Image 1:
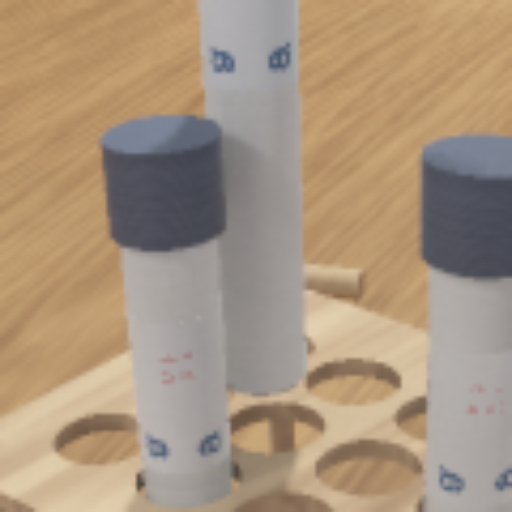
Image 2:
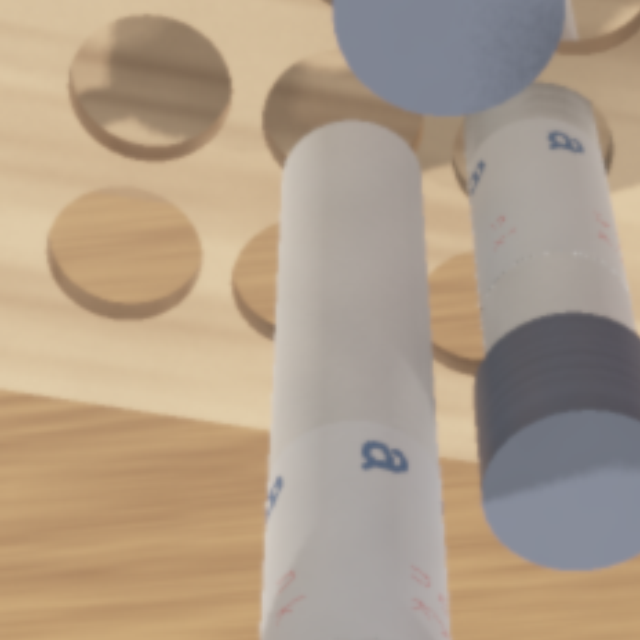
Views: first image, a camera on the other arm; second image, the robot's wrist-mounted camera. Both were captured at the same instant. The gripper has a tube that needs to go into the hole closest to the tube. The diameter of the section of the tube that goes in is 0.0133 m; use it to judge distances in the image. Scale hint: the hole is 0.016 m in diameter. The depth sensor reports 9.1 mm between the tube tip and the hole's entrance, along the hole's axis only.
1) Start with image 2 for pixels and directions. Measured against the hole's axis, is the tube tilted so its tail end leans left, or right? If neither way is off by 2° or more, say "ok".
ok
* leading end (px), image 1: (264, 377)
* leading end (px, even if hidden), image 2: (352, 177)
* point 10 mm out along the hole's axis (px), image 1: (272, 371)
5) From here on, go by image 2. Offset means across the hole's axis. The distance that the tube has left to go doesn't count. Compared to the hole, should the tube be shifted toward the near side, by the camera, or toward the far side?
Toward the near side, 1.0 mm.
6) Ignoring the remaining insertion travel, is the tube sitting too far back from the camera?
Yes.
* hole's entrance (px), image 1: (274, 427)
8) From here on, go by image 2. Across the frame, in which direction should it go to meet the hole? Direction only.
left
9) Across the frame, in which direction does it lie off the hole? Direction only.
right
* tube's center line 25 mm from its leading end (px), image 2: (353, 322)
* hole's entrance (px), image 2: (343, 122)
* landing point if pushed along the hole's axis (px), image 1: (266, 427)
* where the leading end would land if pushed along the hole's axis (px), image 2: (351, 131)
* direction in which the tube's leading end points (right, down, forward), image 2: [0.00, -0.56, 0.83]
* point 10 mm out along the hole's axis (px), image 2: (343, 172)
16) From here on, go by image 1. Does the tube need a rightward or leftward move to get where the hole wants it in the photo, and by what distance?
Rightward, 1.3 mm
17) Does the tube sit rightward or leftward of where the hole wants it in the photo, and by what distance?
Leftward, 1.3 mm
